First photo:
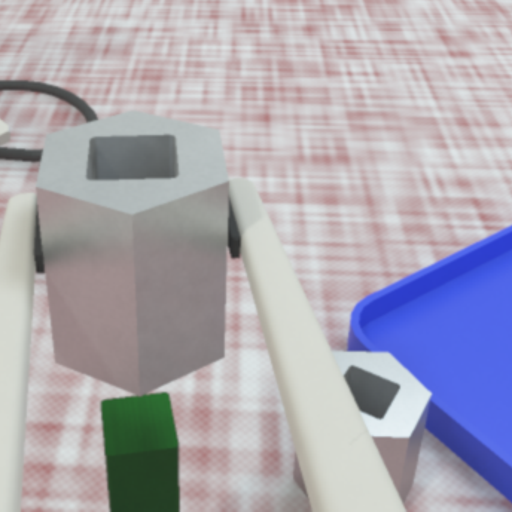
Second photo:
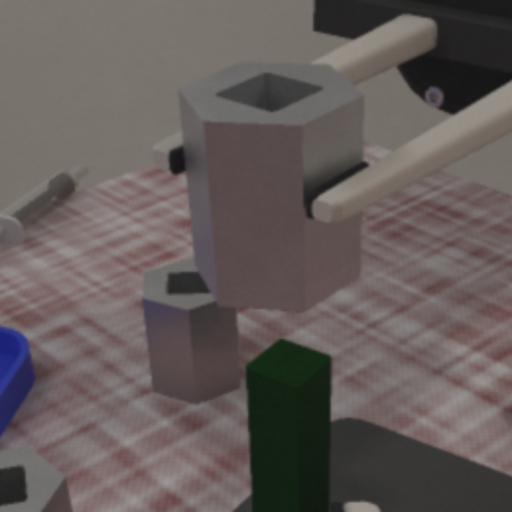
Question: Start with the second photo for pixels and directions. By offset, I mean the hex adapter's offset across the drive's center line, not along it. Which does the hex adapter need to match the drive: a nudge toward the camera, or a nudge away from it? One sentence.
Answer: It needs a nudge away from the camera.

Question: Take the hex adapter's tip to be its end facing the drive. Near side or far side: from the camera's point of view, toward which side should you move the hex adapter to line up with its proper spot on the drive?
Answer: Far side

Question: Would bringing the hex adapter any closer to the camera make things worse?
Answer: Yes

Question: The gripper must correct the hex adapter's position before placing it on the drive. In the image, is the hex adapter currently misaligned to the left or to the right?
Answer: To the left

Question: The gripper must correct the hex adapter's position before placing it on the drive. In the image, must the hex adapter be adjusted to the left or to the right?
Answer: To the right

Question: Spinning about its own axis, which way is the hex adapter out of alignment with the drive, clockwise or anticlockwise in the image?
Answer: It's out clockwise.

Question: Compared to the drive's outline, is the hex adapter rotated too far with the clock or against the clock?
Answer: with
